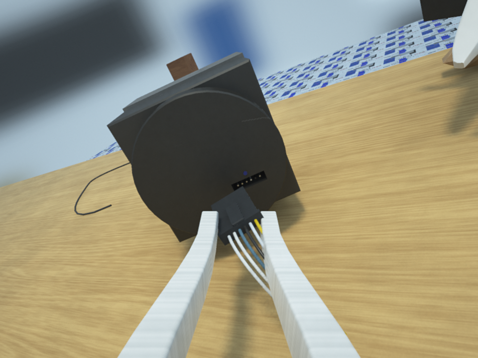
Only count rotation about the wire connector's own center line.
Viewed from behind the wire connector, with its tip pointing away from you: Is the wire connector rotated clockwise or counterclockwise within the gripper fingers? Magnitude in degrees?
Counterclockwise, 29 degrees
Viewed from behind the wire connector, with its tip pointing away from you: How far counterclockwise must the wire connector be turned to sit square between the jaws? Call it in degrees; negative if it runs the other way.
-29
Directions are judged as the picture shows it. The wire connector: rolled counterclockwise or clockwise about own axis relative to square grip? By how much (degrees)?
Counterclockwise, 29 degrees
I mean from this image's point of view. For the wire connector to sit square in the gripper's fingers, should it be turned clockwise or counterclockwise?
Clockwise
